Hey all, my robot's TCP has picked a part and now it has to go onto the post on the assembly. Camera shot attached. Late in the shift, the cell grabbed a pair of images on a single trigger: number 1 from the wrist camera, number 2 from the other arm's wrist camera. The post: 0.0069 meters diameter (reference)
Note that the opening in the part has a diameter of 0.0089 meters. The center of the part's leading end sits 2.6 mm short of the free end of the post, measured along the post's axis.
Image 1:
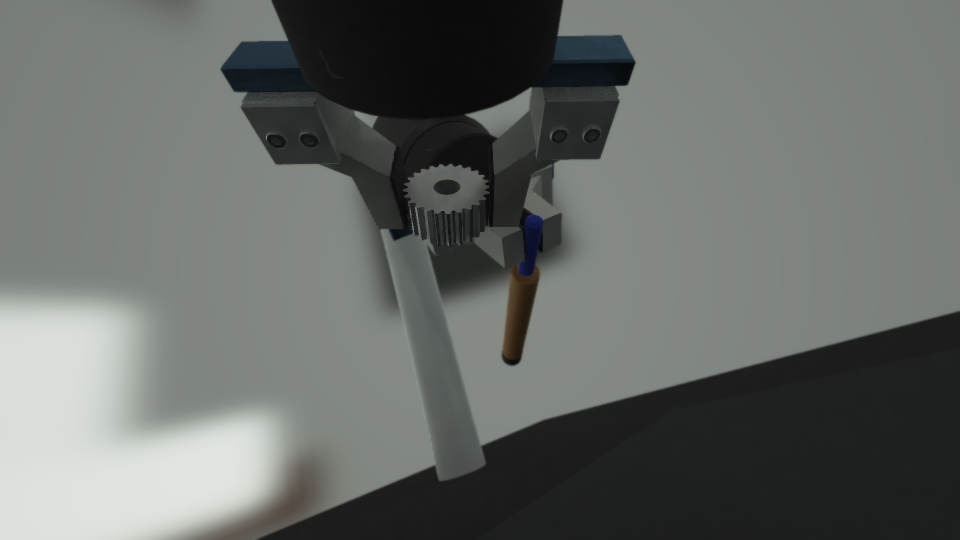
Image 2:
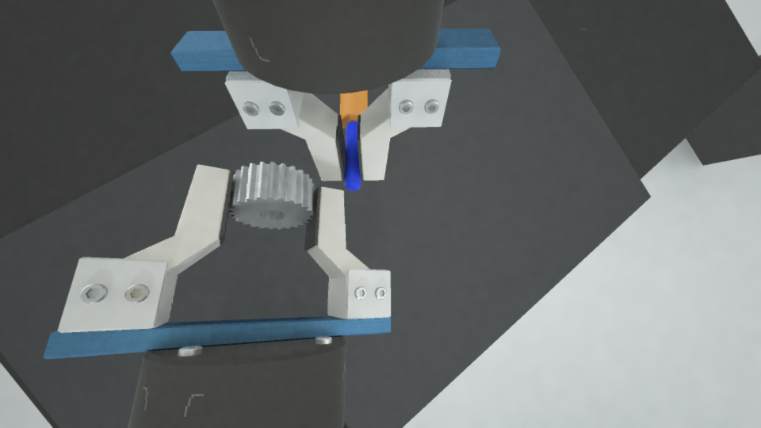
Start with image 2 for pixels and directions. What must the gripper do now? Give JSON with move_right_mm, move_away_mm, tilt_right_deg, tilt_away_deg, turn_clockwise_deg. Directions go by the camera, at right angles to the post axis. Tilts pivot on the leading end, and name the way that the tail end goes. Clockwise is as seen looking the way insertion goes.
{"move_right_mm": 30.9, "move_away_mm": 5.9, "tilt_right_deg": -3, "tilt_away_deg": 6, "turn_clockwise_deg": 0}
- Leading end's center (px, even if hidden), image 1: [448, 219]
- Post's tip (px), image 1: [534, 218]
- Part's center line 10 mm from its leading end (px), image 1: [447, 195]
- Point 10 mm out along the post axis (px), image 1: [538, 198]
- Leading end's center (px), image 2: [275, 183]
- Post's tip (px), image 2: [352, 189]
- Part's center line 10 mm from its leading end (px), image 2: [273, 206]
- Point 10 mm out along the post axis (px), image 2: [352, 211]
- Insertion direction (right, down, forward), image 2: [-0.02, -0.95, 0.31]
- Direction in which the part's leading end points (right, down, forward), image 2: [-0.10, -0.91, 0.39]
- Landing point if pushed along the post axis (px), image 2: [275, 177]
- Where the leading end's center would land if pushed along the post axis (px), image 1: [449, 224]
